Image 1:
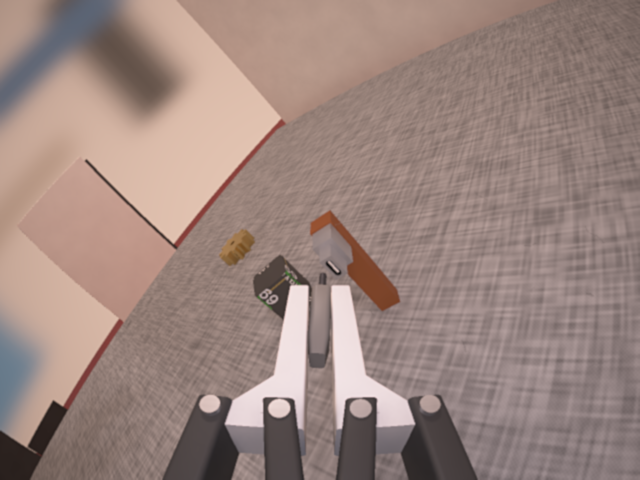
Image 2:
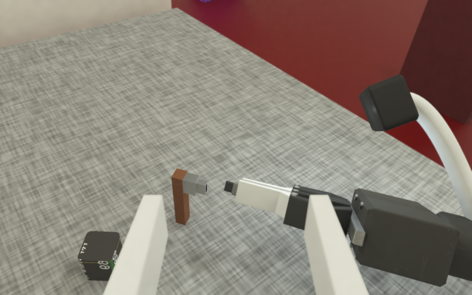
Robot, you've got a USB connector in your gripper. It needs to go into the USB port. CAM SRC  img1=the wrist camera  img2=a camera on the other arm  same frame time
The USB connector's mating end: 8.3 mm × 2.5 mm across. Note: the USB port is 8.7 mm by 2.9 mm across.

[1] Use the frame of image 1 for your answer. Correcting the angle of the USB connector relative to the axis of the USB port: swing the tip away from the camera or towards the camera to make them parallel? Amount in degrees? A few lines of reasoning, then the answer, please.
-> If it were straight, the USB connector would be seen about 41° from end-on
It's seen about 42° from end-on
Its tail end leans 42 - 41 = 1° away from the camera, so its tip points towards the camera
Final answer: 1 deg away

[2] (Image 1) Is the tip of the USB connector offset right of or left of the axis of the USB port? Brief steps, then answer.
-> Tip at (323, 281), USB port at (333, 268)
Gap along the axis ≈ 15.8 mm
Pushed straight in, it lands at (322, 253)
Its miss has a component of 10.6 px left
Scale that way ≈ 2.62 px/mm
Offset = 10.6 / 2.62 = 4.0 mm
Final answer: Left

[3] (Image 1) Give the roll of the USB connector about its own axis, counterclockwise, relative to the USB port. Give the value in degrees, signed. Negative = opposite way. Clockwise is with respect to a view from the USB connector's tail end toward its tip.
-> -37

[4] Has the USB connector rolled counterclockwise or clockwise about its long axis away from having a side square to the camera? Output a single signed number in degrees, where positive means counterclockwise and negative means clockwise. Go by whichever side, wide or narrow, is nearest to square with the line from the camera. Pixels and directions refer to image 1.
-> 3

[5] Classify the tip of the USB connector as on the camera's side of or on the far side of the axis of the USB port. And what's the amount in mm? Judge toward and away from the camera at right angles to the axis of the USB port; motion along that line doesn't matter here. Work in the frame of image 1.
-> 7.2 mm to the camera's side

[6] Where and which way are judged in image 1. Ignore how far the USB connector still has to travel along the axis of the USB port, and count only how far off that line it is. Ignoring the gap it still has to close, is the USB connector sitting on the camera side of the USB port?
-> Yes
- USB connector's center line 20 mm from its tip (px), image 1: (319, 325)
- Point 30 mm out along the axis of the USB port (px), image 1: (336, 326)
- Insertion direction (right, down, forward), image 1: [-0.01, -0.56, 0.83]
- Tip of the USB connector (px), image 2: (225, 185)
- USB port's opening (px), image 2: (206, 188)
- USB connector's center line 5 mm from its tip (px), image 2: (231, 187)
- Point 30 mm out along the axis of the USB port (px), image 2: (241, 197)
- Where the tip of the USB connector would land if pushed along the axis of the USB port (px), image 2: (206, 180)
